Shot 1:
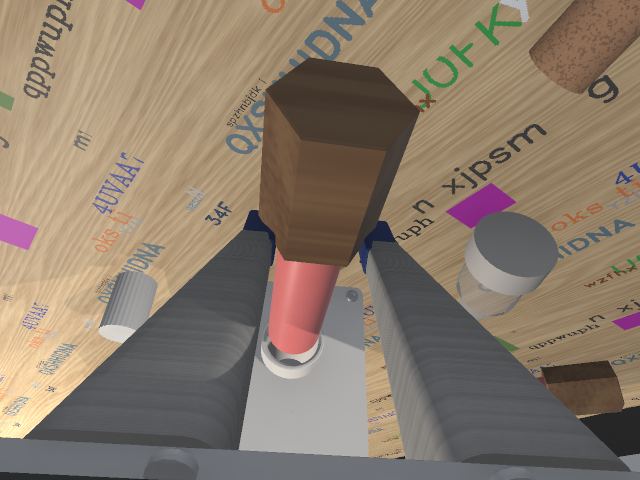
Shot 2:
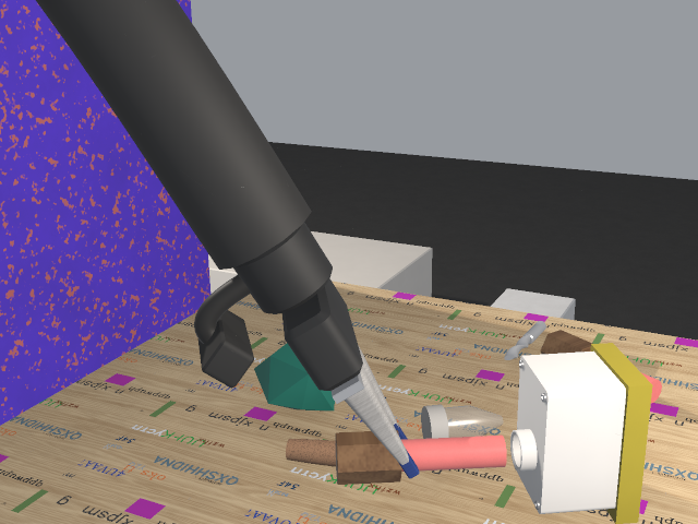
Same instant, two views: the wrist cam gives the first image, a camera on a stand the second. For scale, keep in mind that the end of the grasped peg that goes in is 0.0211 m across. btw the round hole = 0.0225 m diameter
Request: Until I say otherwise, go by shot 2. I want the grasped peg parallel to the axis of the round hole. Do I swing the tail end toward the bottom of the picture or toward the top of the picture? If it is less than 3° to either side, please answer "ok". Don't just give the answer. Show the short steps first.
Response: Tip at (503, 451)
50 mm back along its center line: (429, 454)
If it were straight, that would be at (430, 456)
The difference has a component of 1.9 px toward the top of the picture
At about 1.53 px/mm, that's 1.9 / 1.53 = 1.2 mm
Its tail end leans asin(1.2 / 50) = 1° that way, so its tip points toward the bottom of the picture
Answer: ok

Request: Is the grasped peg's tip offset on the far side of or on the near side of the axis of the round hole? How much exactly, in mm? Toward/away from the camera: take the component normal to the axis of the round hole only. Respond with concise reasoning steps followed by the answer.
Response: Shot 2: tip at (503, 451), round hole at (515, 450)
Shot 1: tip at (293, 330), round hole at (292, 338)
Let g be the gap along the axis, d the offset away from shot 2's camera, and s the offset downward in shot 2
s ≈ -0.3 mm
In shot 2 it looks 8.3 mm out along the axis: 0.97 g + 0.26 d = 8.3
In shot 1 it looks 0.0 mm across the axis (right is positive): 0.83 d - 0.56 s = 0.0
Solving: g = 8.6 mm, d = -0.2 mm
Answer: 0.2 mm to the near side

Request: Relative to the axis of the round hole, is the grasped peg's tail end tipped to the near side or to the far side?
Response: Far side
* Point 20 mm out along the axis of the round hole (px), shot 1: (295, 316)
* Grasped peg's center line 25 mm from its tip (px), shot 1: (300, 300)
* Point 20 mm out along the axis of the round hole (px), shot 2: (486, 452)
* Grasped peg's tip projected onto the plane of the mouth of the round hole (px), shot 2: (515, 450)
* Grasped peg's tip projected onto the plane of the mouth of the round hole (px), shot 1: (292, 339)
